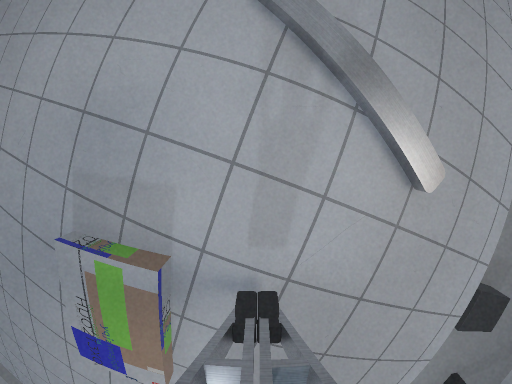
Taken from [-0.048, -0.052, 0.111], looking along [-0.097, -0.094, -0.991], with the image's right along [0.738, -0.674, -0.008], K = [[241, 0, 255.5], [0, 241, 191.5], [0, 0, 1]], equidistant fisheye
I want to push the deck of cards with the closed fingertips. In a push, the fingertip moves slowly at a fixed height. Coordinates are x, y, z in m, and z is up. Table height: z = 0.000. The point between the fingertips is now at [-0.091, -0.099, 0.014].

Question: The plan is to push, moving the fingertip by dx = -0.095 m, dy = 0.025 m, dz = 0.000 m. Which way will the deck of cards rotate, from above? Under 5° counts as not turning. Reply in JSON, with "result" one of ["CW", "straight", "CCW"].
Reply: {"result": "CW"}
